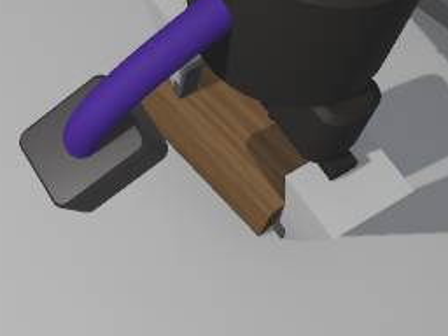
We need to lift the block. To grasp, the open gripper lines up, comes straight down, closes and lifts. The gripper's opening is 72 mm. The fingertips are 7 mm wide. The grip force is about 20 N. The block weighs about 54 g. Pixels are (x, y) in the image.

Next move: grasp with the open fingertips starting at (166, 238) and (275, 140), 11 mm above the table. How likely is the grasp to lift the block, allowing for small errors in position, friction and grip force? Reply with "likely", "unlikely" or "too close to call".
too close to call
